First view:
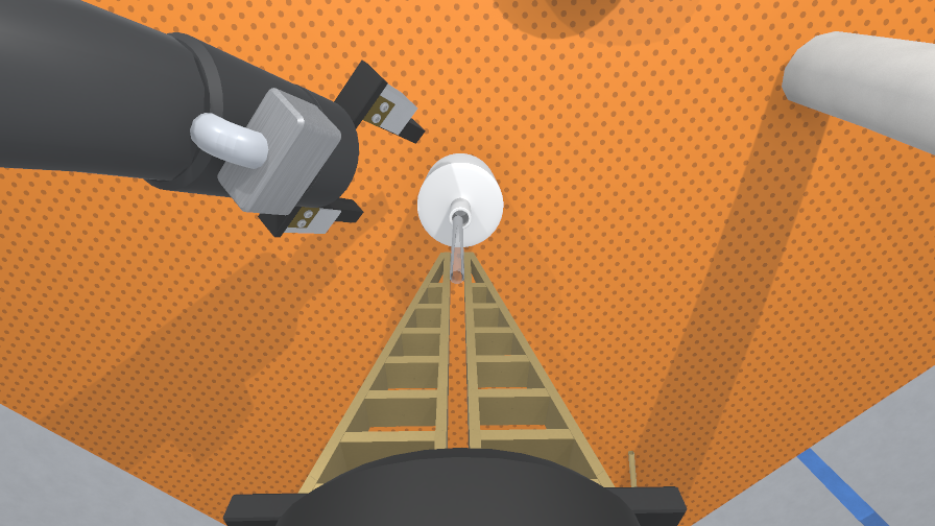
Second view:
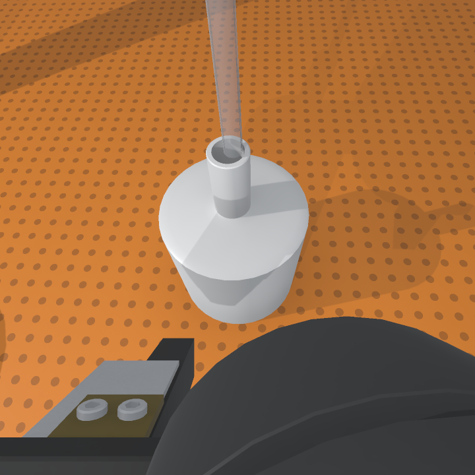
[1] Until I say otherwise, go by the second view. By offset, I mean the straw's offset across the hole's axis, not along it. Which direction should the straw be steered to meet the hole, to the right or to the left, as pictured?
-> It should be steered to the left.
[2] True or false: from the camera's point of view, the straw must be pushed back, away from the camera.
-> True
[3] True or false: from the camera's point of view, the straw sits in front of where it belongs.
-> True
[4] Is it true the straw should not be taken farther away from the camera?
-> No
